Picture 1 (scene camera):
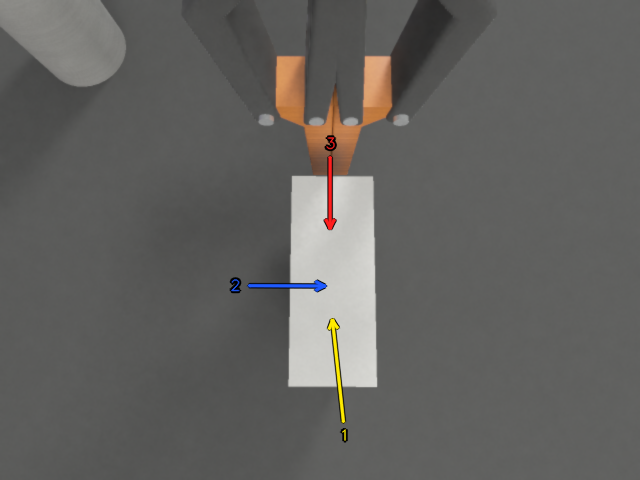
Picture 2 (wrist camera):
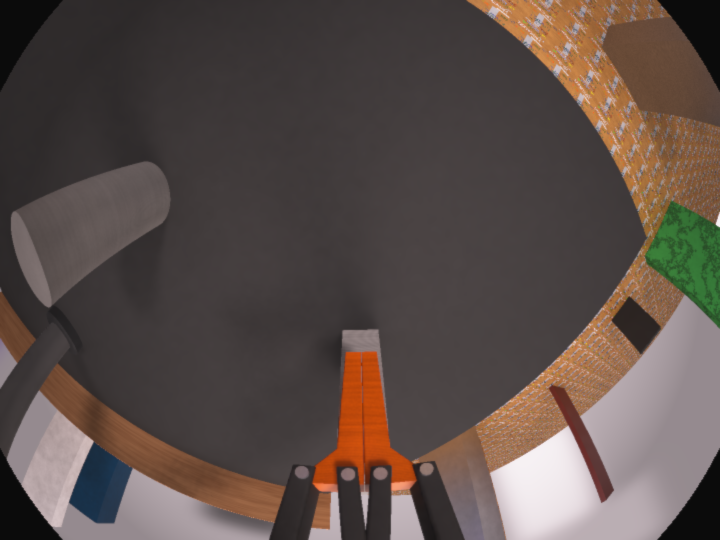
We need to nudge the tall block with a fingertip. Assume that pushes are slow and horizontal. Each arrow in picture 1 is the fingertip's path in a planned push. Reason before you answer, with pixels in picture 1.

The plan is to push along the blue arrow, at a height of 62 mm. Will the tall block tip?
Center of mass: [329, 287]
Path: [249, 285] to [324, 285]
The push is 62 mm up, and the edge of the base is 13 mm past the center of mass.
Tipping takes table friction over about 0.2, and most tables have more.
Answer: Yes.
